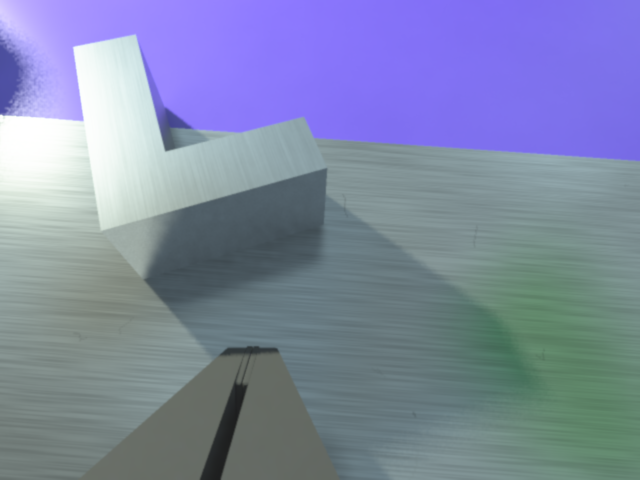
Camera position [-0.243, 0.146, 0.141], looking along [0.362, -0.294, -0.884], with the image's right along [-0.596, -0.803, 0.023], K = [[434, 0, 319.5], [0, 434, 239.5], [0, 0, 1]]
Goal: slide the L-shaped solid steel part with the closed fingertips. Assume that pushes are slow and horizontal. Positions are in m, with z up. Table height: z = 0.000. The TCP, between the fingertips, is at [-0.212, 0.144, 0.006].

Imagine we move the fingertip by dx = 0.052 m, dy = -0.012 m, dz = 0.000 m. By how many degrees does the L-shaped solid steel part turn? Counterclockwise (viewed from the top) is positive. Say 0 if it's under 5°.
0

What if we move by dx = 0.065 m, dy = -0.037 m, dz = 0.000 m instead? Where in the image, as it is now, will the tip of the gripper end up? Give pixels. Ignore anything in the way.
[242, 172]

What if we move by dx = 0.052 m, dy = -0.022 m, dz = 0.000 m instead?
[228, 214]

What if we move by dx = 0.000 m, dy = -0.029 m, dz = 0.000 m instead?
[329, 317]
